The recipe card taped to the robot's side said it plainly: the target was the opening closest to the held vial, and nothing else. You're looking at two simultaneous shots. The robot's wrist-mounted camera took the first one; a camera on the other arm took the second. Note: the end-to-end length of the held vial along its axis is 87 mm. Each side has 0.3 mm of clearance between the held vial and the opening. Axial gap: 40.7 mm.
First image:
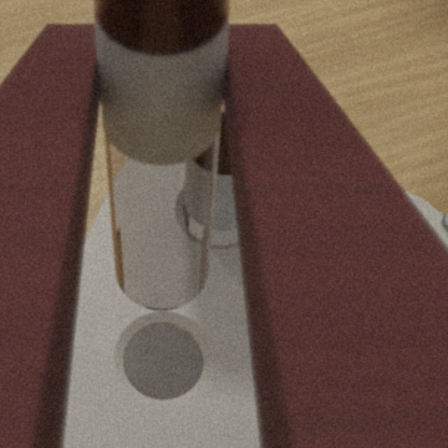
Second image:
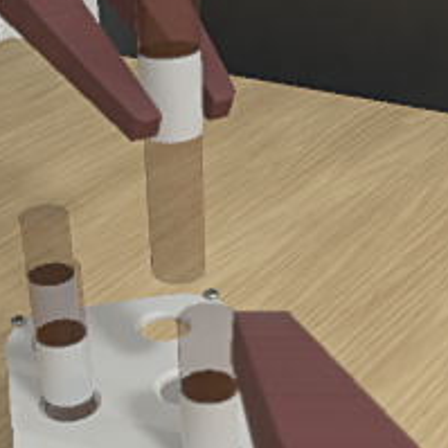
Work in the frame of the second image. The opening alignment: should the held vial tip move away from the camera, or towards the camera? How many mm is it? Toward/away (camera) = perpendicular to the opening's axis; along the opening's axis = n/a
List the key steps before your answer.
The second image: bottom at [178, 272], opening at [185, 385]
The first image: bottom at [161, 269], opening at [163, 357]
Let g be the gap along the axis, d the offset away from the second image's camera, and s the offset to the right in the second image
s ≈ -0.5 mm
In the second image it looks 33.7 mm out along the axis: 0.81 g + 0.59 d = 33.7
In the first image it looks 14.3 mm out along the axis: 0.39 g - 0.8 d + 0.46 s = 14.3
Solving: g = 40.5 mm, d = 1.6 mm
Answer: towards, 1.6 mm
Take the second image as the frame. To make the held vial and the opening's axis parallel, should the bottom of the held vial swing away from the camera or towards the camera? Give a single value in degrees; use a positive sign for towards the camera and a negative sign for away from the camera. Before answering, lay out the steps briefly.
If it were straight, the held vial would be seen about 61° from end-on
It's seen about 61° from end-on
Its back end leans 61 - 61 = 0°
Answer: 0
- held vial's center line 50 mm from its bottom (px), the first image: [161, 86]
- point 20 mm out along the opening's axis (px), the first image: [163, 314]
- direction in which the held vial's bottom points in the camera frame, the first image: [0.00, 0.63, 0.77]
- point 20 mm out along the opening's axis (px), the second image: [182, 333]
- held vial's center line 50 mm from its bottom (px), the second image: [171, 108]
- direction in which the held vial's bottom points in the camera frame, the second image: [0.08, 0.82, 0.56]
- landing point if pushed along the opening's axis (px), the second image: [183, 382]
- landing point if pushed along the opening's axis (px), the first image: [161, 364]
